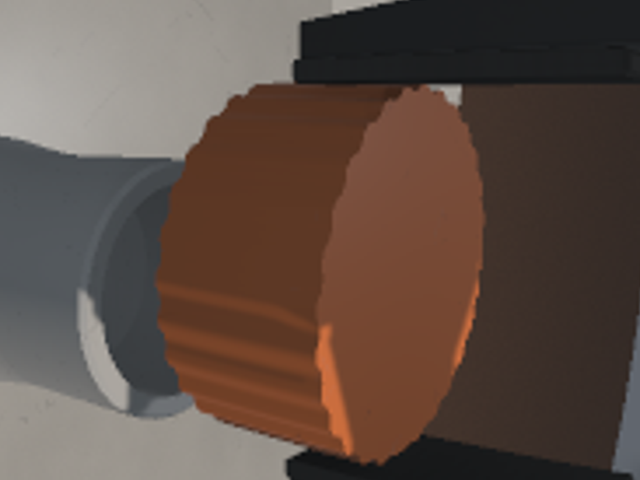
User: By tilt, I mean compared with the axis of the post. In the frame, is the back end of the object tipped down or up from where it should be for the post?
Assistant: down
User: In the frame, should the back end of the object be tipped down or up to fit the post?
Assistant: up
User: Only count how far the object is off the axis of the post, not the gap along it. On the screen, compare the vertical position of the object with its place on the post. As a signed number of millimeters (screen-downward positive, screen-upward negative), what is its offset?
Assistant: -5 mm
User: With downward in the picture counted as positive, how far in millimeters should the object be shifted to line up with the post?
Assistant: +5 mm
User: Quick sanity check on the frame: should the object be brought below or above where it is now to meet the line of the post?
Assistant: Below
